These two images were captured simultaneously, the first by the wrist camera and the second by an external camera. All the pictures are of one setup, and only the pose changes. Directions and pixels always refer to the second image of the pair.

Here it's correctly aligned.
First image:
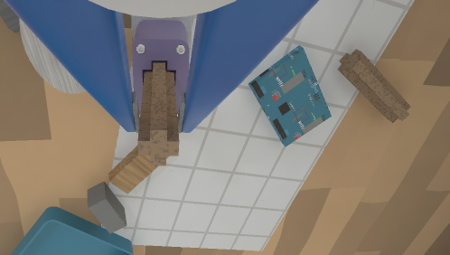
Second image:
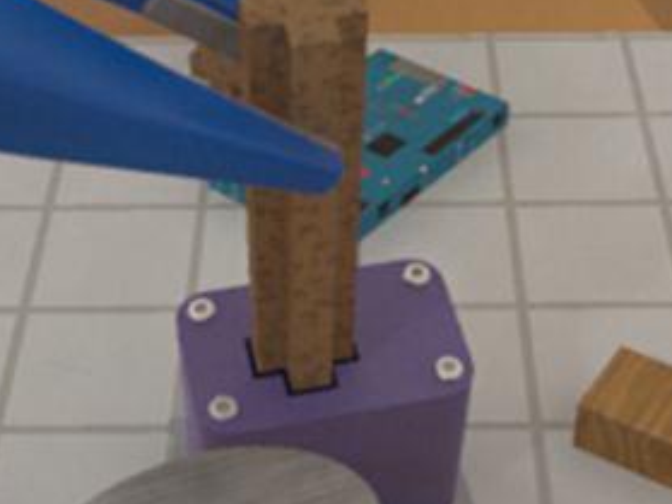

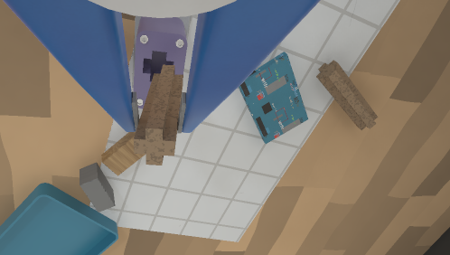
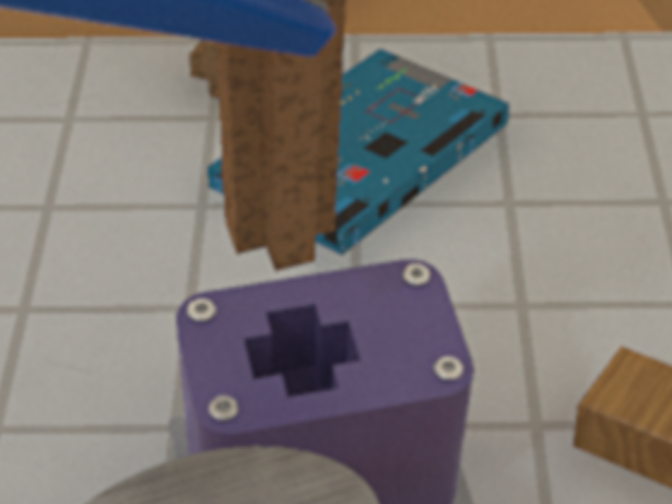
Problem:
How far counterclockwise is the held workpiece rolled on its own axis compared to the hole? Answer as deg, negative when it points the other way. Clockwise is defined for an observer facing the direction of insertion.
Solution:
5
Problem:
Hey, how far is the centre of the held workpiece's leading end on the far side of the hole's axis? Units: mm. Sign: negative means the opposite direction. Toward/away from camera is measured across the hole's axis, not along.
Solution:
6
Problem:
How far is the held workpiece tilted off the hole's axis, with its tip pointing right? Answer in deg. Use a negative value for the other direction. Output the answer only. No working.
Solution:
0
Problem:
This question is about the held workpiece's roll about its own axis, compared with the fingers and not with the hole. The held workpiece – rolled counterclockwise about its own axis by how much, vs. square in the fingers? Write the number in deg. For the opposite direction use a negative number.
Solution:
0
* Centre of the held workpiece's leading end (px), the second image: (279, 226)
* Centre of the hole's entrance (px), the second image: (301, 349)
